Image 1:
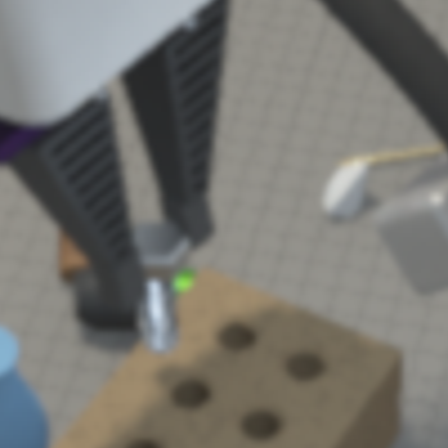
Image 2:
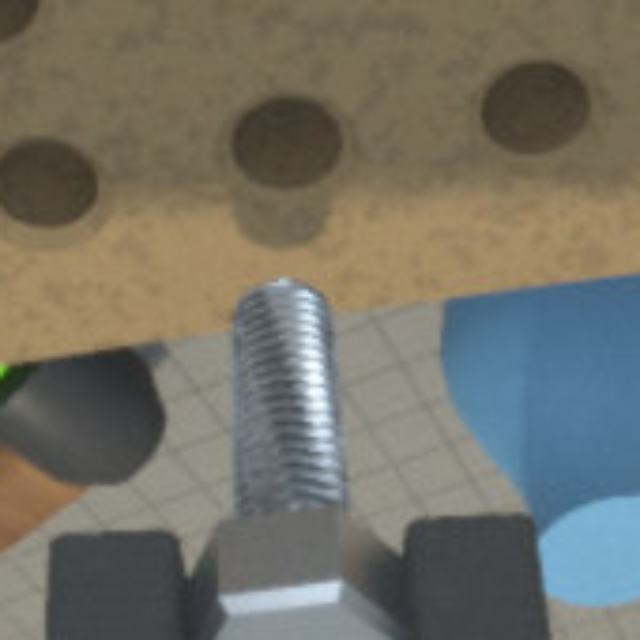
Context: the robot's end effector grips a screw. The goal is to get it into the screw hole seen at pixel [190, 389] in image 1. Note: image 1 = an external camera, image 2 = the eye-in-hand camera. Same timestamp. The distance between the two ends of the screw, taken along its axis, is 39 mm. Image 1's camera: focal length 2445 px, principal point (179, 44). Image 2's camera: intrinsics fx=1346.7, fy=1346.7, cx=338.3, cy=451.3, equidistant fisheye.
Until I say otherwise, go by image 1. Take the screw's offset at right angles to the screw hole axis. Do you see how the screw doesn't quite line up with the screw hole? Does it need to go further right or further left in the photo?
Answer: It needs to go further right.
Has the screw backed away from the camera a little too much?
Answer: Yes
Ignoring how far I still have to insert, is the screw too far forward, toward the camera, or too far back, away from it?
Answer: It's too far back.
